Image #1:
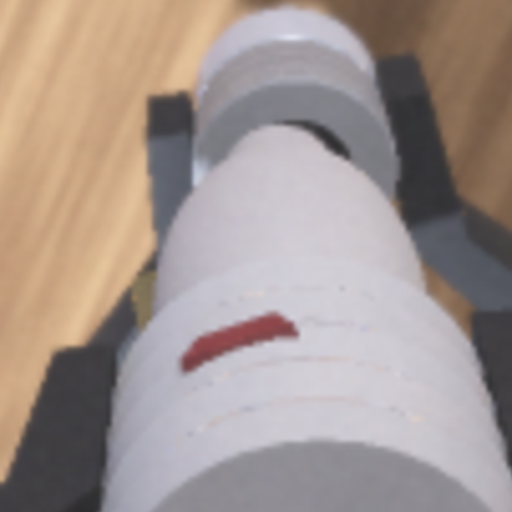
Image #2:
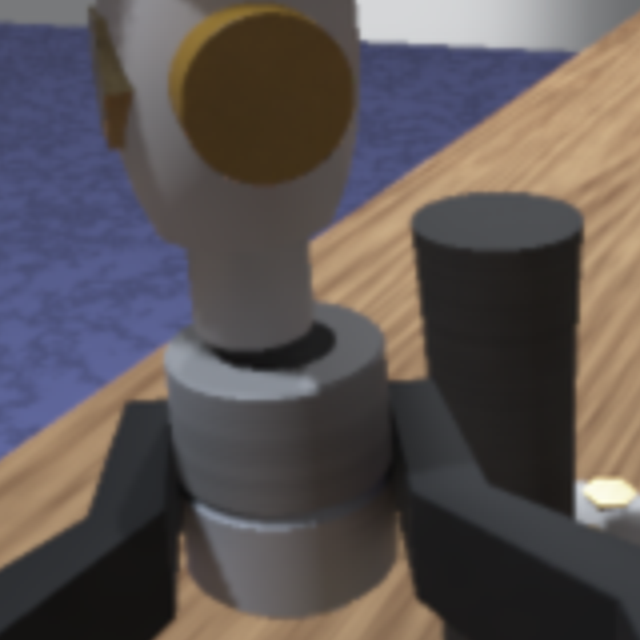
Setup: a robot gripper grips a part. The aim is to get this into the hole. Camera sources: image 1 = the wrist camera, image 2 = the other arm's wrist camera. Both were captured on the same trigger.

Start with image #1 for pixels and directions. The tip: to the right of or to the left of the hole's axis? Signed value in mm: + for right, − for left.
-1.8
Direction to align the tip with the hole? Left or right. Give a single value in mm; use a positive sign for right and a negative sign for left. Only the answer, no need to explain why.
1.8
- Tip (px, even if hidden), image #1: x=278, y=175
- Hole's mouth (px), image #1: x=295, y=173
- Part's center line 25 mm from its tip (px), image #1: x=288, y=293
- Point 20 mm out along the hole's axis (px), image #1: x=305, y=263
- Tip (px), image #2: x=254, y=324
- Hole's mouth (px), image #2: x=274, y=342
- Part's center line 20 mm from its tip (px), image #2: x=236, y=127
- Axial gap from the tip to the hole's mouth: 1.7 mm
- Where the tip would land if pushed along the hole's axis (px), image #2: x=256, y=340
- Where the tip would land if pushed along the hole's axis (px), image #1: x=277, y=168
